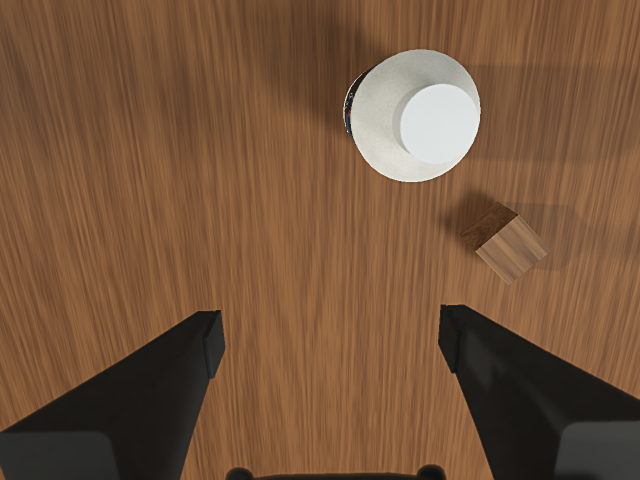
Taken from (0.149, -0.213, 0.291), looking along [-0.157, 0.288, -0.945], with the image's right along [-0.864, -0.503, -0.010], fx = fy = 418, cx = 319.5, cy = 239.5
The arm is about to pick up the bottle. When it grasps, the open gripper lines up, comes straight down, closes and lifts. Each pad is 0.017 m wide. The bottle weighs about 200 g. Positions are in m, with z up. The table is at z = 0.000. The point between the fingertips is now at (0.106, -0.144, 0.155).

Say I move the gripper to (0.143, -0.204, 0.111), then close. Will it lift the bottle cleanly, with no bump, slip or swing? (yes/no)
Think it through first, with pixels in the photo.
Open fingertips: (230, 125) and (422, 119)
Their height above the table: 0.111 m
Way in: a finger hits the bottle at (442, 99).
Answer: no
